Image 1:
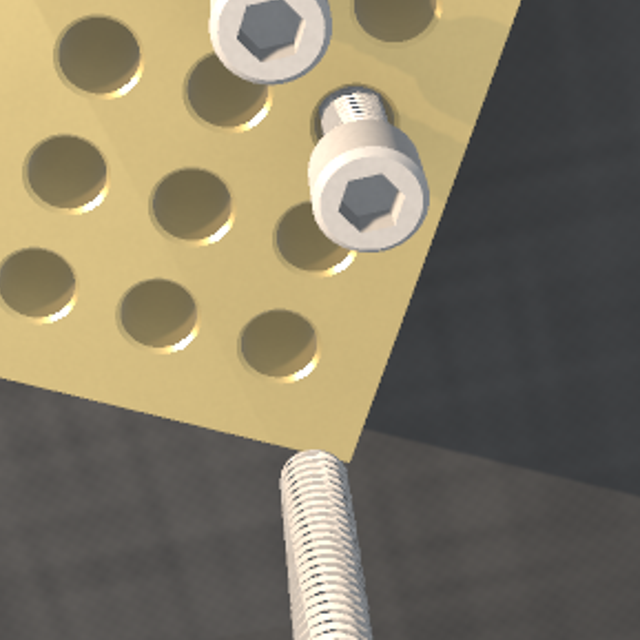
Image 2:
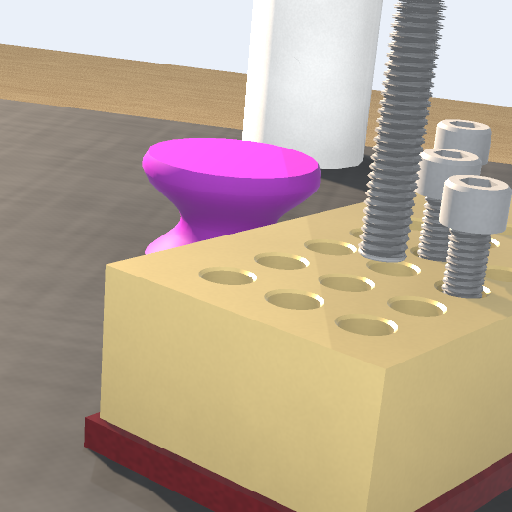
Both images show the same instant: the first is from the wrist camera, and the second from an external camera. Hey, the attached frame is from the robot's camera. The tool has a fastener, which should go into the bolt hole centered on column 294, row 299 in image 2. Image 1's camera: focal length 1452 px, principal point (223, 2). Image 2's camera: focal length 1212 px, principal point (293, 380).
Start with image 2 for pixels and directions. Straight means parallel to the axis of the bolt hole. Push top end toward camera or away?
toward
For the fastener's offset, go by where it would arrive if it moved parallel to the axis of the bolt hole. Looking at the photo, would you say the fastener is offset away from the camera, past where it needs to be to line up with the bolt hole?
No
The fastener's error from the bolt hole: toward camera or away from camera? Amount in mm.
Toward camera, 17.7 mm.
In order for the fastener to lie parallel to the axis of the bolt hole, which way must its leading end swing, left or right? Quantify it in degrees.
right, 1°
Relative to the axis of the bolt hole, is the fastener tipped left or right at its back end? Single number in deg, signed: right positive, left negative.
1
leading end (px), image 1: (313, 477)
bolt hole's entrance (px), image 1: (158, 316)
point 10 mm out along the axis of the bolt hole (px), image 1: (154, 361)
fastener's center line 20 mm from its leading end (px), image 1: (327, 593)
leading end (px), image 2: (381, 255)
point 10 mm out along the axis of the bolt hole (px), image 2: (299, 244)
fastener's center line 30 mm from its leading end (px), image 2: (411, 60)
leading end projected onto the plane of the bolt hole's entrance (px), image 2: (370, 343)
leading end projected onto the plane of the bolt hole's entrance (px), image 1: (306, 402)
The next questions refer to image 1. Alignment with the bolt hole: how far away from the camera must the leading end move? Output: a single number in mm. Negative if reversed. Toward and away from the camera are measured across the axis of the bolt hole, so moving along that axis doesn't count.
-12.6
